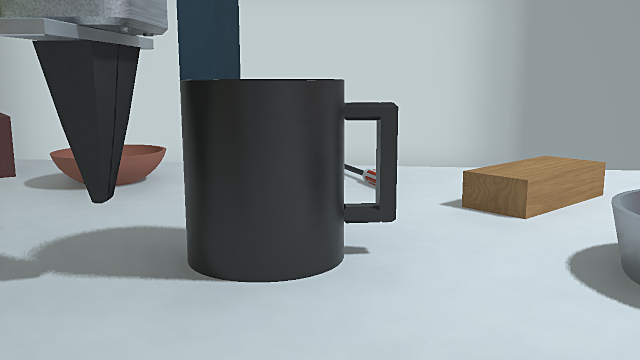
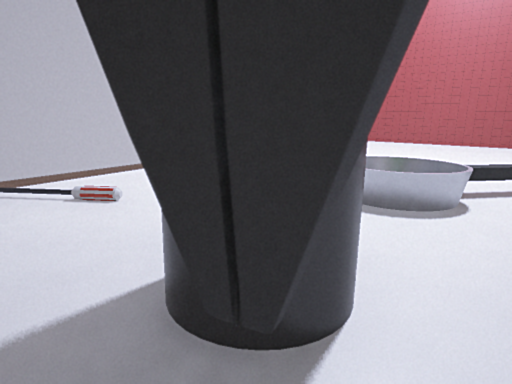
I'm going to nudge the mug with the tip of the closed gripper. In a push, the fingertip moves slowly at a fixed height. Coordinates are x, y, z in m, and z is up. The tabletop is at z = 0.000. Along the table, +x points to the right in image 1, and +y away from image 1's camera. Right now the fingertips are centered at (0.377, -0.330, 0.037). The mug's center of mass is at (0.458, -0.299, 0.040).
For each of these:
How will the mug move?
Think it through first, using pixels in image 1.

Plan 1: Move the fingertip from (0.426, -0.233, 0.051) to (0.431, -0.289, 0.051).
Center of mass: (276, 183)
Path: (233, 146) to (227, 159)
Looking along the push, its line passes 0.026 m right of the center of mass.
Pushing on the right turns it counterclockwise.
Answer: It slides, and turns counterclockwise by about 35° (seen from above).
